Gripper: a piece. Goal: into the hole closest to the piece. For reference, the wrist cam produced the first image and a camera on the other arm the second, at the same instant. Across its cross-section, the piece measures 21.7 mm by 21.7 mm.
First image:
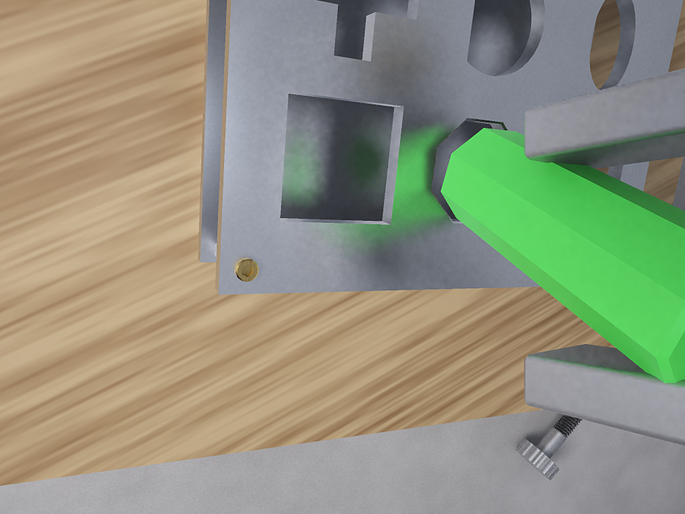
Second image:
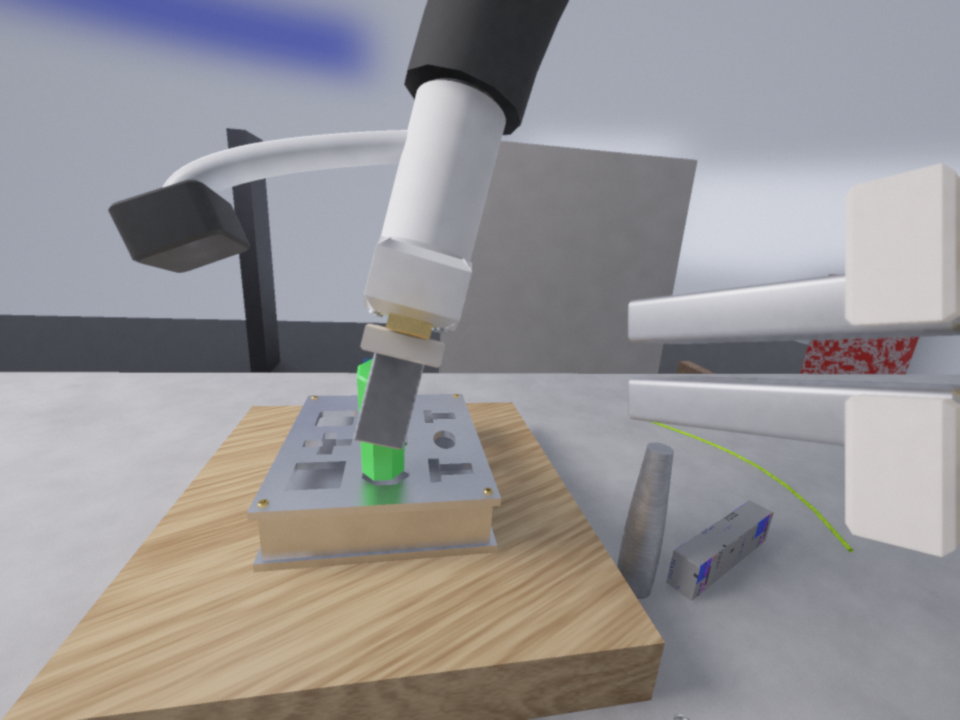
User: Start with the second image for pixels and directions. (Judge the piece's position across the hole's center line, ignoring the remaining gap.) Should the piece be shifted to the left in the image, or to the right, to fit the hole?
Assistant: It should be shifted to the right.
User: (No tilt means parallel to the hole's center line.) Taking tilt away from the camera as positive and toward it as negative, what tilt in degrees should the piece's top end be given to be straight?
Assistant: +15°
